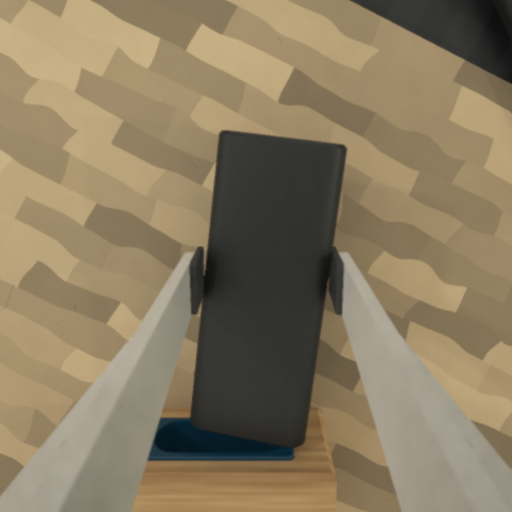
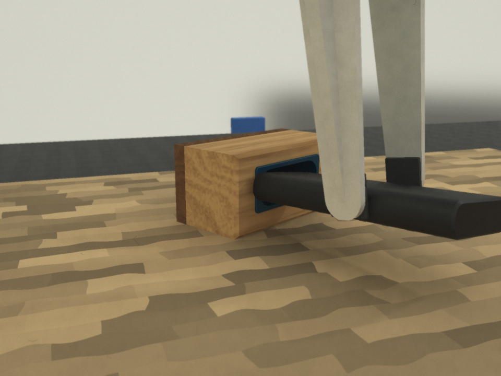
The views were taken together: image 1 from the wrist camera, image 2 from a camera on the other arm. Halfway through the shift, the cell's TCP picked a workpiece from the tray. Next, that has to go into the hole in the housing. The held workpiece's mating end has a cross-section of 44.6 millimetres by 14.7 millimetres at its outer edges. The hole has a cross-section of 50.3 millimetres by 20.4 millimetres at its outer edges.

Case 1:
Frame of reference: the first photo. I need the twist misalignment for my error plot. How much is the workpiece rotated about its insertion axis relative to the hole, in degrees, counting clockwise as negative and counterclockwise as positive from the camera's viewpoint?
-8°

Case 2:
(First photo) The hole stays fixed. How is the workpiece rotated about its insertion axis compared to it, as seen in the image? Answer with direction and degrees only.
clockwise 8 degrees

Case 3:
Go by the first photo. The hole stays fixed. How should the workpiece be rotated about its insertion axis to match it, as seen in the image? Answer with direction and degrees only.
counterclockwise 8 degrees

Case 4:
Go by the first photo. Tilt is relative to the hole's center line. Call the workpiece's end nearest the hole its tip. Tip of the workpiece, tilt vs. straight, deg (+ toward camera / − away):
-5°

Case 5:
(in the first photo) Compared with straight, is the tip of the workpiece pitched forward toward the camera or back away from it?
The tip is pitched back away from the camera.

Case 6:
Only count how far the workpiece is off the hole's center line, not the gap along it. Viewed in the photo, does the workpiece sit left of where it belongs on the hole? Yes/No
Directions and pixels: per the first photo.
No

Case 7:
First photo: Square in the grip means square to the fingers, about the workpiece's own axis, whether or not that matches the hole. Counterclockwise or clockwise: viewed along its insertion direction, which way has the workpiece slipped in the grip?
It has slipped clockwise in the grip.

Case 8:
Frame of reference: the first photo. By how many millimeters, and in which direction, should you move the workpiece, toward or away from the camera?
1 mm away from the camera

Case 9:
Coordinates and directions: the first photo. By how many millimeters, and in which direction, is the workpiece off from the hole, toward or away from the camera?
1 mm toward the camera

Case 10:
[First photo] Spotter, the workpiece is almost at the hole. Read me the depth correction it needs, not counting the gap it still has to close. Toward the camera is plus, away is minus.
-1 mm

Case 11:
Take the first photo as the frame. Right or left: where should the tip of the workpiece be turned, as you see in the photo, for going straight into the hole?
right

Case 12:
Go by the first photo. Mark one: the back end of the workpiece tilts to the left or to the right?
right
